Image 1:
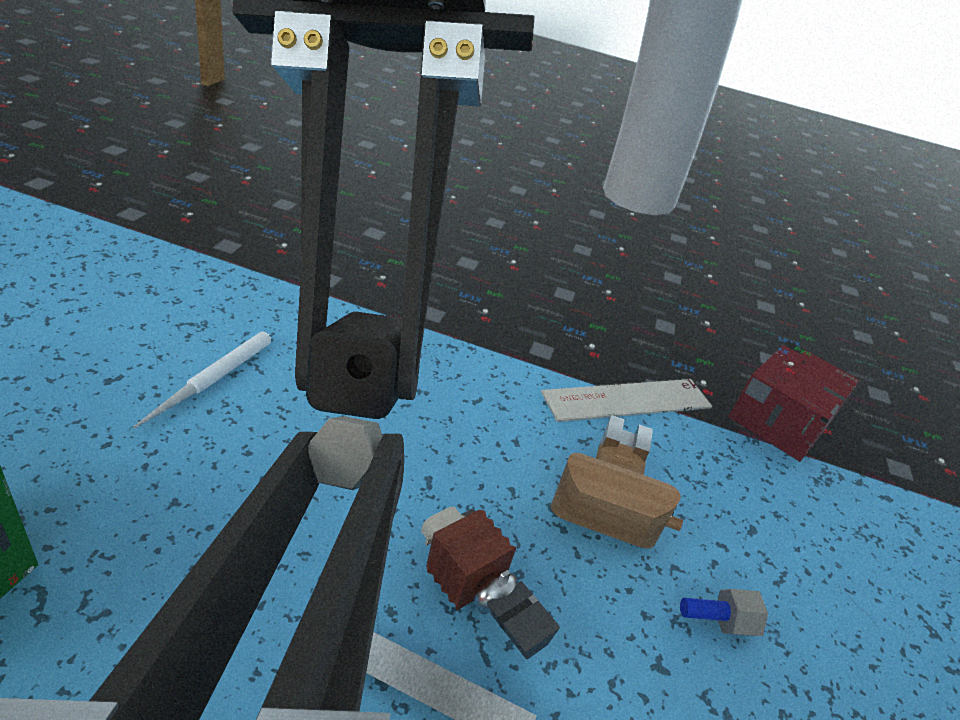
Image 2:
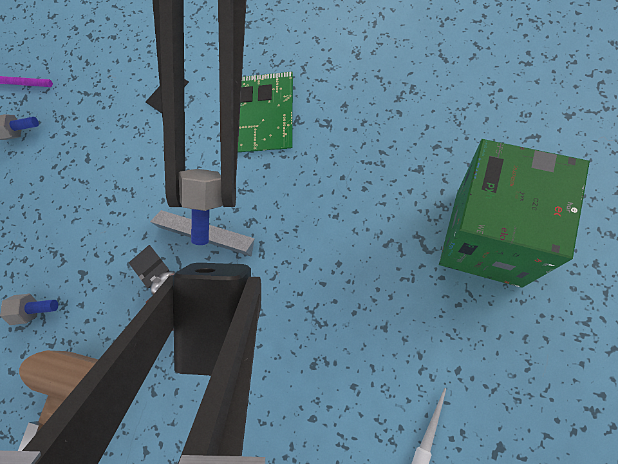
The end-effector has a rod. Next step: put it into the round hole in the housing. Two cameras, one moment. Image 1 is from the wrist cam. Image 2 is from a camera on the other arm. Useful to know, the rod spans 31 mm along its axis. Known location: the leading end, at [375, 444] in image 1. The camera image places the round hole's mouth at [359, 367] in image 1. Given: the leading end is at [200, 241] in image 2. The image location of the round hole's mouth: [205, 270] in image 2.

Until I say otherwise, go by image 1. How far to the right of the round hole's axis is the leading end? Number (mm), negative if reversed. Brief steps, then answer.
Leading end at [375, 444], round hole at [359, 367]
Gap along the axis ≈ 8.2 mm
Pushed straight in, it lands at [381, 434]
Its miss has a component of 19.4 px right
Scale that way ≈ 3.21 px/mm
Offset = 19.4 / 3.21 = 6.0 mm
Answer: +6.0
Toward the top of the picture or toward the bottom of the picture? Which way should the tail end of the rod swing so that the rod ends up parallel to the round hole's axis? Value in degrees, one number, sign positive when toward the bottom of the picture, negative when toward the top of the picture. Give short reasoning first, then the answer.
Leading end at [375, 444]
30 mm back along its center line: [341, 454]
If it were straight, that would be at [349, 484]
The difference has a component of 28.7 px toward the top of the picture
At about 3.68 px/mm, that's 28.7 / 3.68 = 7.8 mm
Its tail end leans asin(7.8 / 30) = 15° that way, so its leading end points toward the bottom of the picture
Answer: +15
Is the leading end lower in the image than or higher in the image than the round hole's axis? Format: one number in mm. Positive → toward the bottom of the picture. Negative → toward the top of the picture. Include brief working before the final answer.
Leading end at [375, 444], round hole at [359, 367]
Gap along the axis ≈ 8.2 mm
Pushed straight in, it lands at [381, 434]
Its miss has a component of 67.2 px toward the bottom of the picture
Scale that way ≈ 3.13 px/mm
Offset = 67.2 / 3.13 = 21.5 mm
Answer: +21.5
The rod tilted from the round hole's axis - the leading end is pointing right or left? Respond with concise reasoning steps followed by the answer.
Leading end at [375, 444]
30 mm back along its center line: [341, 454]
If it were straight, that would be at [349, 484]
The difference has a component of 8.2 px left
At about 3.86 px/mm, that's 8.2 / 3.86 = 2.1 mm
Its tail end leans asin(2.1 / 30) = 4° that way, so its leading end points right
Answer: right
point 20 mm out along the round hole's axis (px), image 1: [341, 384]
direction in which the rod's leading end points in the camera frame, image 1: [0.14, 0.04, 0.99]
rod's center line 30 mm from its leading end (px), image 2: [201, 175]
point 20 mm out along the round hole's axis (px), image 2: [204, 220]
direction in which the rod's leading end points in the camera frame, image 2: [-0.11, 0.92, 0.37]
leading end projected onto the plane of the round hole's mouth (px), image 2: [200, 259]
